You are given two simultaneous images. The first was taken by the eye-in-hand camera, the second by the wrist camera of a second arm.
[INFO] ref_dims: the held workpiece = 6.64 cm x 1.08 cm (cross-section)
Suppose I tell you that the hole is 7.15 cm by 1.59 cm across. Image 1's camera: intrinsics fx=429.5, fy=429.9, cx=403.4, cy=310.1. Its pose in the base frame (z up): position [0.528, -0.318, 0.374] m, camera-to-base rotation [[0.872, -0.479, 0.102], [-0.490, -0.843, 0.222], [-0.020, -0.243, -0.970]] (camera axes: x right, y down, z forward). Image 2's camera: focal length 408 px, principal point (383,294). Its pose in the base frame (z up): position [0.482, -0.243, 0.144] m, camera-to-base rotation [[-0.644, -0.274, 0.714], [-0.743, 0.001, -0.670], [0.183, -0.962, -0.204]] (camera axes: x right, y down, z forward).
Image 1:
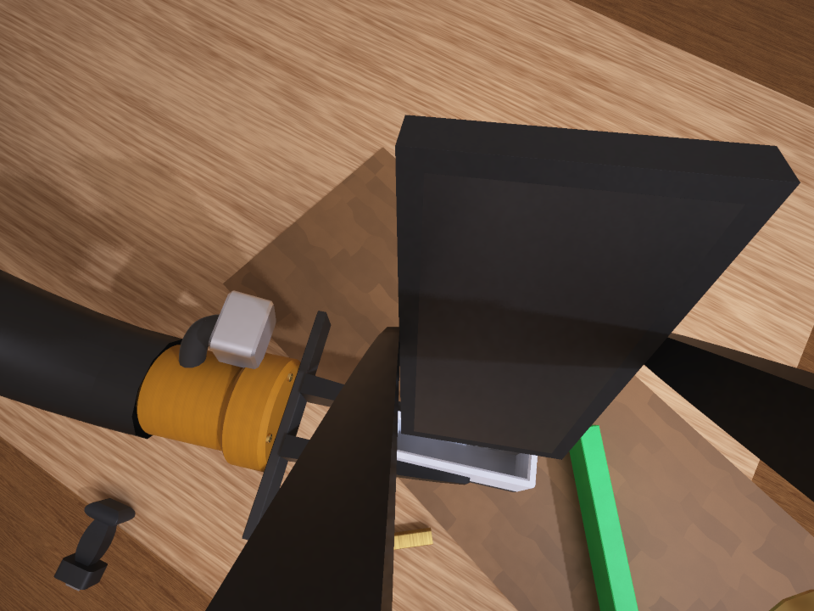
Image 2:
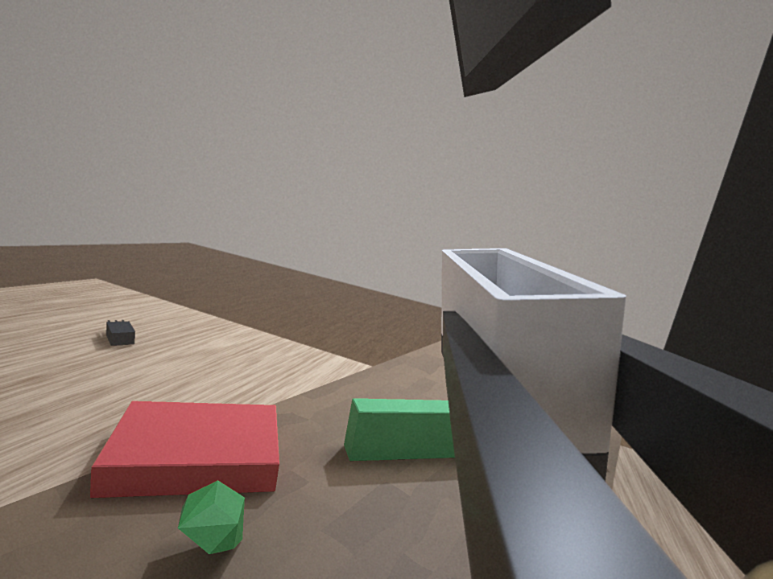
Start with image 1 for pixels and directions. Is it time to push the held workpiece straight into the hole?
No. Tilt the held workpiece's back end 11.7° toward the bottom of the picture, pivoting on its tip. Roll it 2.5° clockwise, as seen from its back end. Then push it straight in.

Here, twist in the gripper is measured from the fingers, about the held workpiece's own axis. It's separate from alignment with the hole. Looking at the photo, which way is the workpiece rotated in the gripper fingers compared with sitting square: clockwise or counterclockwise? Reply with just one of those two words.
clockwise

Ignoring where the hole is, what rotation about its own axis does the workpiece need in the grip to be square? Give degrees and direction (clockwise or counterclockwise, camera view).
9.4° counterclockwise

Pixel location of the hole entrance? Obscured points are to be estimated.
(461,447)

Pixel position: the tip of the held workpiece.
(480,434)

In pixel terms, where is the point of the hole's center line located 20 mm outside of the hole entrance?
(466,441)

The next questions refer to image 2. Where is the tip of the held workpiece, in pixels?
(514,66)

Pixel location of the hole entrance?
(503,265)

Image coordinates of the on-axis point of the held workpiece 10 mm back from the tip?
(509,22)

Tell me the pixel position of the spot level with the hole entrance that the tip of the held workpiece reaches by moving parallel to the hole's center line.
(506,264)

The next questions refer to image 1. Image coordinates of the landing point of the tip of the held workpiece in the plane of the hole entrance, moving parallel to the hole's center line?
(464,451)

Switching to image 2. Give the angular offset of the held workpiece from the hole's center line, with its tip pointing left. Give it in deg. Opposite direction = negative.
-10.0

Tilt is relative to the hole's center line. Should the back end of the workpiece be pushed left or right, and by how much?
Right, 10.0°
